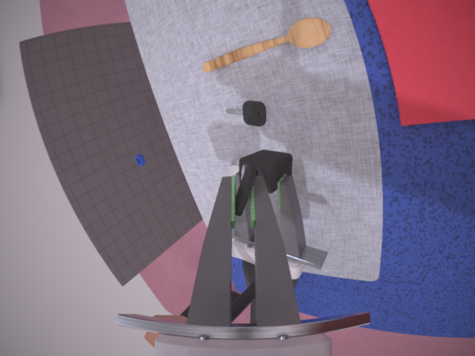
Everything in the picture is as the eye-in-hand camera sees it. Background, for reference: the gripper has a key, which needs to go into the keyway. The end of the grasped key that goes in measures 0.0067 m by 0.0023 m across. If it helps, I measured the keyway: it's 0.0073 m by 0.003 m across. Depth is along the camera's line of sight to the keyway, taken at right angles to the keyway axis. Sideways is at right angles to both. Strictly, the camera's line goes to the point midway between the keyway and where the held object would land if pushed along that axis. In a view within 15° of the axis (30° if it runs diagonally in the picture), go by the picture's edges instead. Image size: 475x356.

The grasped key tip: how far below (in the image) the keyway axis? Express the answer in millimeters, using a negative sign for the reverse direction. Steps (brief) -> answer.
Leading end at [244, 167], keyway at [256, 174]
Gap along the axis ≈ 11.7 mm
Pushed straight in, it lands at [252, 163]
Its miss has a component of 11.4 px up in the image
Scale that way ≈ 1.3 px/mm
Offset = 11.4 / 1.3 = 8.8 mm
Answer: -8.8
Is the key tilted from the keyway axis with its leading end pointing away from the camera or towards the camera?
away
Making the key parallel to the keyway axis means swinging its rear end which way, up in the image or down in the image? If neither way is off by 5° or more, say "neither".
up
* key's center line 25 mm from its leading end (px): [244, 180]
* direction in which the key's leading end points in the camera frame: [0.02, -0.35, 0.94]
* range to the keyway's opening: 17.7 cm
